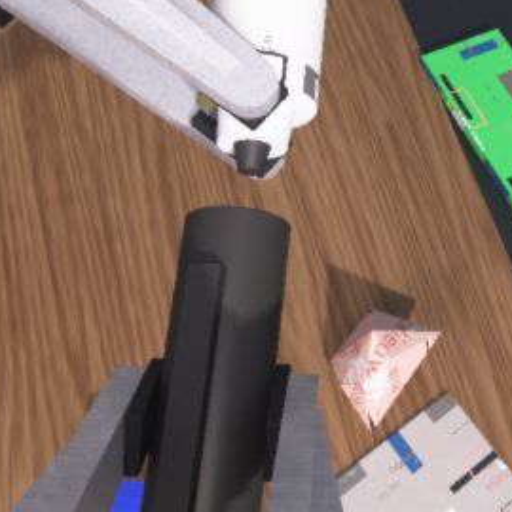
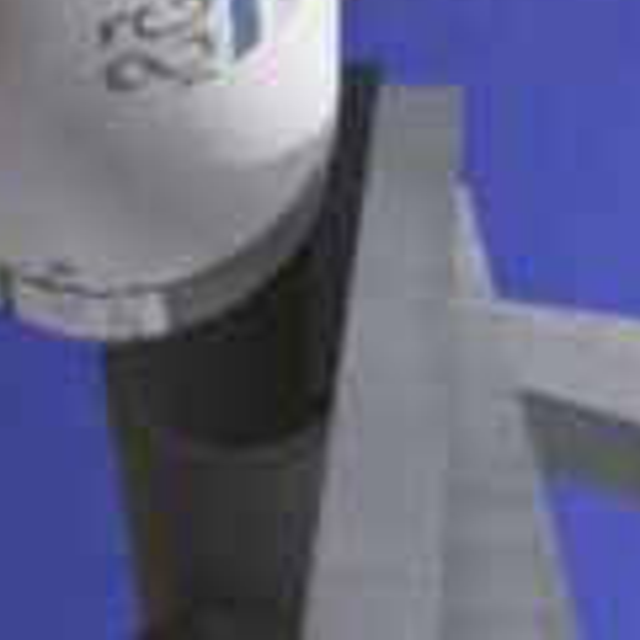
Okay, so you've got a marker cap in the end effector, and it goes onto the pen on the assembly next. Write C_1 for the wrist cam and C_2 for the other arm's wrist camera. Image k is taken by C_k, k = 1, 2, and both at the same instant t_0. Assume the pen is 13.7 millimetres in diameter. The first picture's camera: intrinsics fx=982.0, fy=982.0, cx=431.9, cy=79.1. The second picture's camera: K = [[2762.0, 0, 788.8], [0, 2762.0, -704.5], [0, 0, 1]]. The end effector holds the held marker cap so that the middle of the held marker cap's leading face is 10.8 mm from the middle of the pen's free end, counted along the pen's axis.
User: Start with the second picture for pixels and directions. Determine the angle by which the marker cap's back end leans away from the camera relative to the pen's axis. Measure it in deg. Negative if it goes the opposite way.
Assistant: -1

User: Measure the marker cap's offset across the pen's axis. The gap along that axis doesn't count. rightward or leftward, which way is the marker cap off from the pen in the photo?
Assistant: rightward

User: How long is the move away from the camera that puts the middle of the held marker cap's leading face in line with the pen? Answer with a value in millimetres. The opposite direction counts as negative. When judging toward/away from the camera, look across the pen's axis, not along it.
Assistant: +1.4

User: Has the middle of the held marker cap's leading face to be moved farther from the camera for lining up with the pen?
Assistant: Yes

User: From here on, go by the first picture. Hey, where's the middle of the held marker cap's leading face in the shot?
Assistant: (238, 222)

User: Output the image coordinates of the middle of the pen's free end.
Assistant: (249, 171)

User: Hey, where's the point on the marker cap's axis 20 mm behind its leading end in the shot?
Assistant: (222, 344)

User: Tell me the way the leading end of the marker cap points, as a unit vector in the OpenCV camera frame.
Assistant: [0.04, -0.90, 0.43]

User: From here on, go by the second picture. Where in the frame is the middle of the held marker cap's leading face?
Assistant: (245, 325)

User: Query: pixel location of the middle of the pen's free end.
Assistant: (147, 241)

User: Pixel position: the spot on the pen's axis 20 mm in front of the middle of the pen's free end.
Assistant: (163, 377)

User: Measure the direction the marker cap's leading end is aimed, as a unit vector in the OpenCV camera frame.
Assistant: [0.12, -0.68, -0.72]

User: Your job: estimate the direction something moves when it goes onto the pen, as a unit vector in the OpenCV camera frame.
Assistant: [0.12, -0.68, -0.73]

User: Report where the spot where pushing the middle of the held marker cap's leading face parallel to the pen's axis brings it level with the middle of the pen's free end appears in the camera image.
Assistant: (240, 249)

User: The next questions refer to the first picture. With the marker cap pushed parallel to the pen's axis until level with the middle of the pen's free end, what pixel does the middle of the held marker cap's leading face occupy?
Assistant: (245, 161)

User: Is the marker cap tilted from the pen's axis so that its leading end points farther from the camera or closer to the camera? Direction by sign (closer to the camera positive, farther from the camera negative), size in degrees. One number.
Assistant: 0

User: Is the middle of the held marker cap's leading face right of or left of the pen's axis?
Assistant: Left

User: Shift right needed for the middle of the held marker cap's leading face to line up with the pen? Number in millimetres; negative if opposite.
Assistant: +0.8
